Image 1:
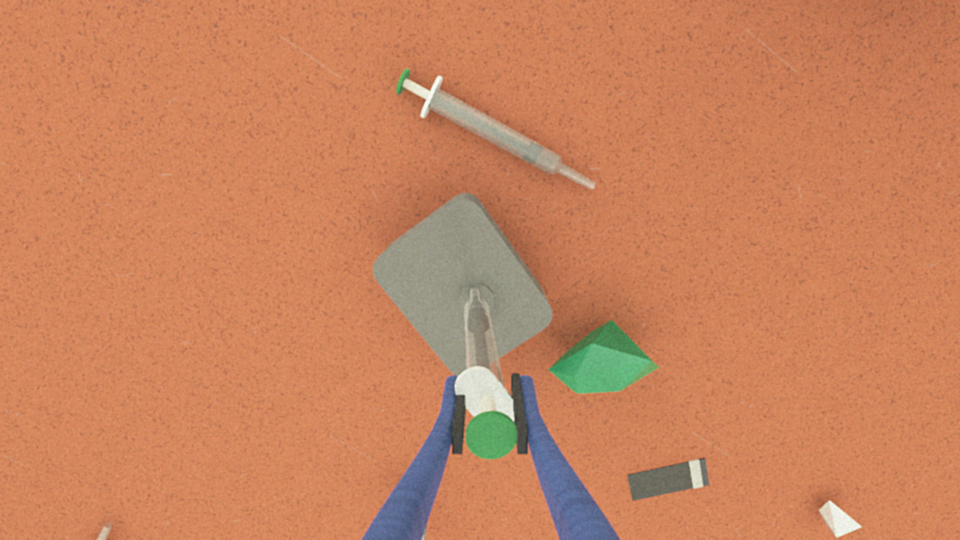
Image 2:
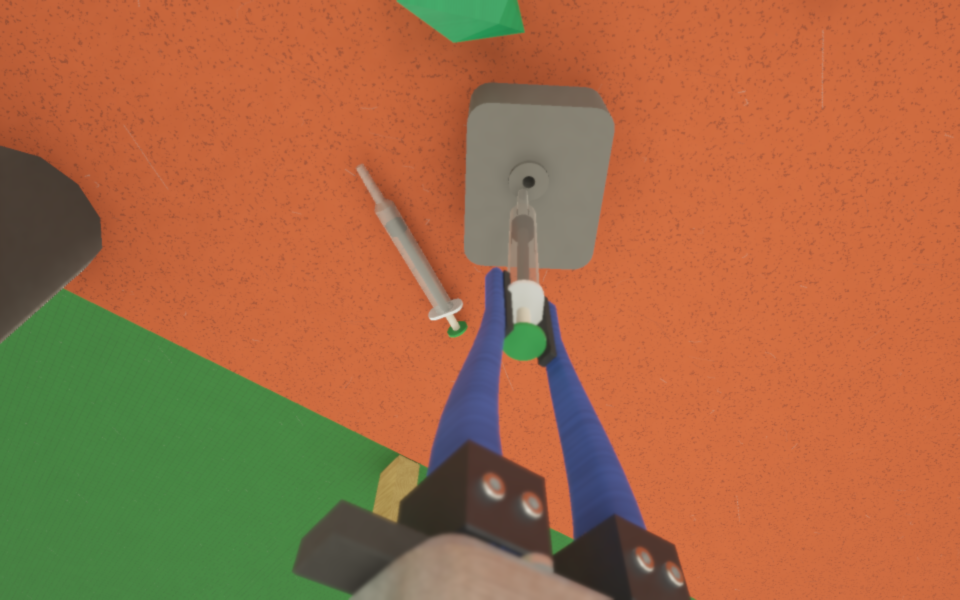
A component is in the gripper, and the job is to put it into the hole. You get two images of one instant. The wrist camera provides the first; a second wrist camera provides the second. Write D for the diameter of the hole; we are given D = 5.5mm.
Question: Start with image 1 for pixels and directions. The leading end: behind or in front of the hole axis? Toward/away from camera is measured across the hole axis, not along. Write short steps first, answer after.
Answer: Image 1: leading end at [474, 291], hole at [476, 301]
Image 2: leading end at [522, 193], hole at [528, 182]
Let g be the gap along the axis, d the offset away from image 1's camera, and s the offset to the right in image 1
s ≈ -1.2 mm
In image 1 it looks -4.5 mm out along the axis: 0.34 g + 0.94 d + 0.01 s = -4.5
In image 2 it looks 4.3 mm out along the axis: 0.4 g - 0.61 d - 0.69 s = 4.3
Solving: g = 0.9 mm, d = -5.1 mm
=> In front

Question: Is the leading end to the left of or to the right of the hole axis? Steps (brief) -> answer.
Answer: Leading end at [474, 291], hole at [476, 301]
Gap along the axis ≈ 0.9 mm
Pushed straight in, it lands at [474, 291]
Its miss has a component of 2.5 px to the left
Scale that way ≈ 2.12 px/mm
Offset = 2.5 / 2.12 = 1.2 mm
=> Left

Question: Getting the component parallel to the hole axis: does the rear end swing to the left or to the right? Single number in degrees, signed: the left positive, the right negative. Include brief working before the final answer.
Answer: Leading end at [474, 291]
50 mm back along its center line: [479, 336]
If it were straight, that would be at [472, 335]
The difference has a component of 7.1 px to the right
At about 2.79 px/mm, that's 7.1 / 2.79 = 2.5 mm
Its rear end leans asin(2.5 / 50) = 3° that way, so its leading end points to the left
=> 3
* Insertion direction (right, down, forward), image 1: [0.00, -0.27, 0.96]
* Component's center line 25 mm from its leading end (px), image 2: [522, 217]
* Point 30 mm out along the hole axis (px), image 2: [532, 213]
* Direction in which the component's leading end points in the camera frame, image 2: [0.05, -0.54, 0.84]
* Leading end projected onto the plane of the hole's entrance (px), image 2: [522, 192]
